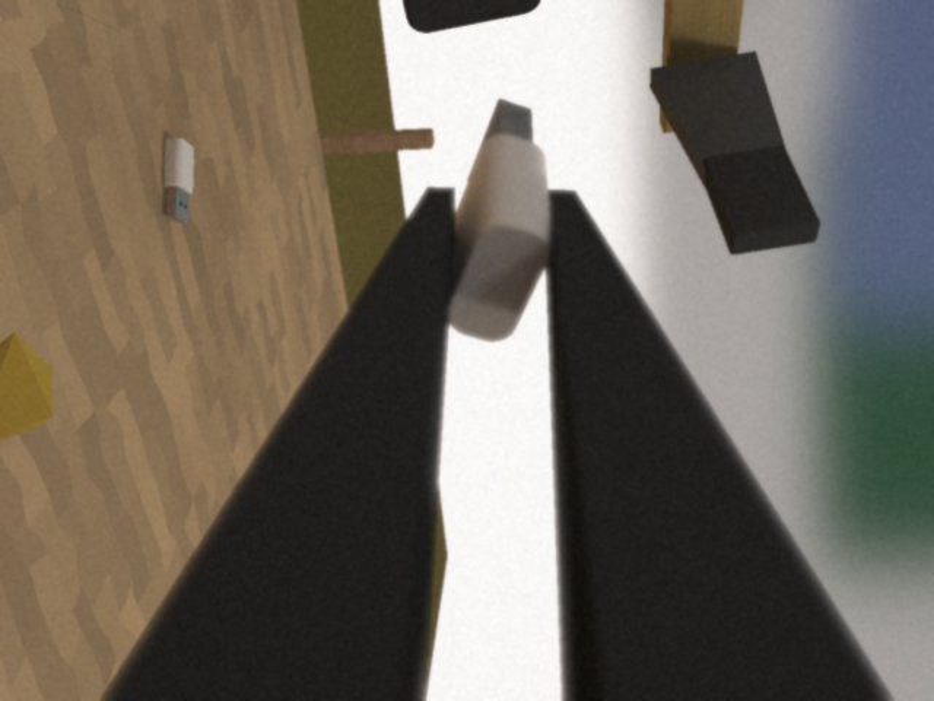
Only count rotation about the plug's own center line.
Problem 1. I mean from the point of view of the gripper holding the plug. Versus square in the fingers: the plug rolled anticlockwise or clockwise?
clockwise

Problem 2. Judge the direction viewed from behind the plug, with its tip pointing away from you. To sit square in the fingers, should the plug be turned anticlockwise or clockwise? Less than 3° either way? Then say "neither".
anticlockwise
